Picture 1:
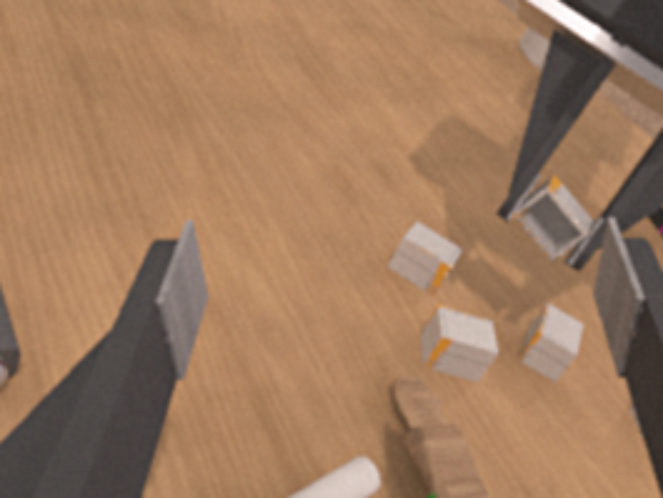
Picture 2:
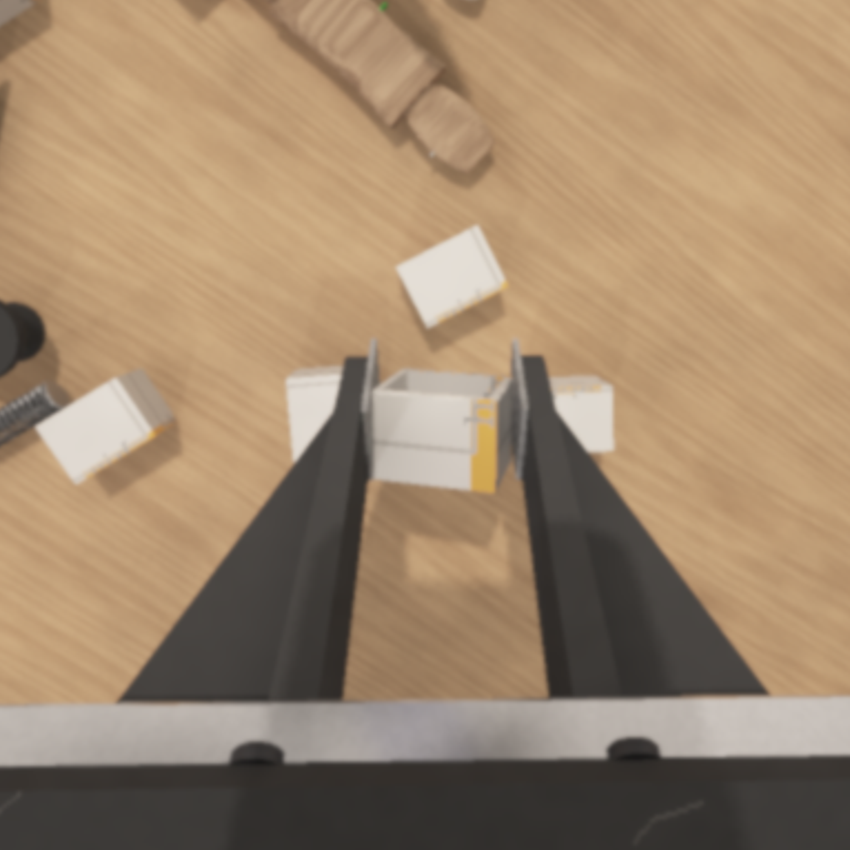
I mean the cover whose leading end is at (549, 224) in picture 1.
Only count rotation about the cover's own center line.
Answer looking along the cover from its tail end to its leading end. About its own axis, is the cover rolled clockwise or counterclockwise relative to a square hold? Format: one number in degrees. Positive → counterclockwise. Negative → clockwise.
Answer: 16
